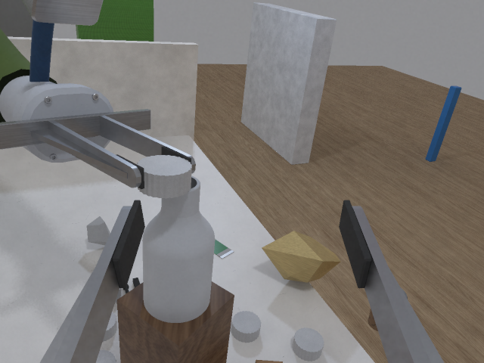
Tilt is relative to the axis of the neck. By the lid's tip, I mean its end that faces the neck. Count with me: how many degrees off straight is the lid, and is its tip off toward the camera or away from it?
3 degrees, toward the camera.

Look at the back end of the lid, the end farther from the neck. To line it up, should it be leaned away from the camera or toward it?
Toward it

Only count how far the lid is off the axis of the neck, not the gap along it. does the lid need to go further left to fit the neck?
no

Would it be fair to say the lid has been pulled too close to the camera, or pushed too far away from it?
pulled

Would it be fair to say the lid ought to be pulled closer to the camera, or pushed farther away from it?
pushed

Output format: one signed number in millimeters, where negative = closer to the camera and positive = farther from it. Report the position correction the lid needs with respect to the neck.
7
